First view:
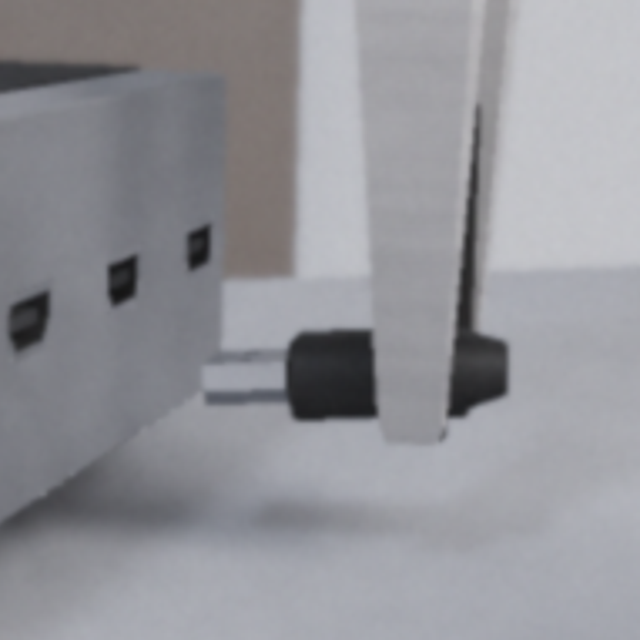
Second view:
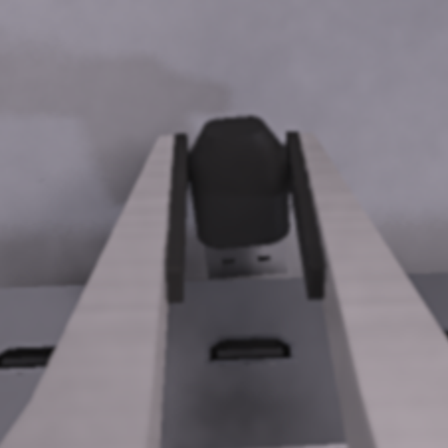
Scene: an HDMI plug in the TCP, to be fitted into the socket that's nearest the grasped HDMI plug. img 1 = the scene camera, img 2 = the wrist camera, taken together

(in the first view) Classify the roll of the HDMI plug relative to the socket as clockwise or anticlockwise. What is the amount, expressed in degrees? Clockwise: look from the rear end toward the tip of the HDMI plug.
Clockwise, 1°
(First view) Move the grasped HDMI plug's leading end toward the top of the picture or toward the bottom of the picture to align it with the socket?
Up
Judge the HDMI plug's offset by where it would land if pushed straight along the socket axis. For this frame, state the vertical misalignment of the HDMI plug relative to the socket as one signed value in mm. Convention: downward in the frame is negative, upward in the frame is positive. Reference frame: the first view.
-10 mm
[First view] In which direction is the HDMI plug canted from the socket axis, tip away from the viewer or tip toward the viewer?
Toward
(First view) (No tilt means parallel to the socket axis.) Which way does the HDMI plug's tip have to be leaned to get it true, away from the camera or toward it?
Away
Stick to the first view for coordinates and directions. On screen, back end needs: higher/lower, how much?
Lower, 5°
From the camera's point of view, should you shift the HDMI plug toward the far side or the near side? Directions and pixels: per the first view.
The near side
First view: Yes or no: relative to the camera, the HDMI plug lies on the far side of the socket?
Yes
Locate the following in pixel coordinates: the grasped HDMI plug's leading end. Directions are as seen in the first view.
[210, 378]
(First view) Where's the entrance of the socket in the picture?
[123, 280]
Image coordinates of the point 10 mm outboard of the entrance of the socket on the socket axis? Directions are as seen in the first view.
[216, 285]
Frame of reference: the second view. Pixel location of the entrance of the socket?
[249, 349]
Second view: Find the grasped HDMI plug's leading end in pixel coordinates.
[247, 267]
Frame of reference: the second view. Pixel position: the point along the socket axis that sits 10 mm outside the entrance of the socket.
[250, 306]
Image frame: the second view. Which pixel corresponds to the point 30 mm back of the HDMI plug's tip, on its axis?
[234, 133]
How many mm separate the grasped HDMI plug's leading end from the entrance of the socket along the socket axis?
10 mm
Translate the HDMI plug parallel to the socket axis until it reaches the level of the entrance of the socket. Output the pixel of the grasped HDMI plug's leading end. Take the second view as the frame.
[247, 307]
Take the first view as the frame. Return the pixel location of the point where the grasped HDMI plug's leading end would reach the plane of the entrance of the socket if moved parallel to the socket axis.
[121, 374]
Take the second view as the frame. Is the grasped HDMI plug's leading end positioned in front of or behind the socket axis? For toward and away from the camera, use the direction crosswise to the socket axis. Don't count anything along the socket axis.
Behind
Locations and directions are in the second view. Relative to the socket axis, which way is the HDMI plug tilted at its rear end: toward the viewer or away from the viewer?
Toward
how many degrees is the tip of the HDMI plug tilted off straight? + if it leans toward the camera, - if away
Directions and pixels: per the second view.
-5°
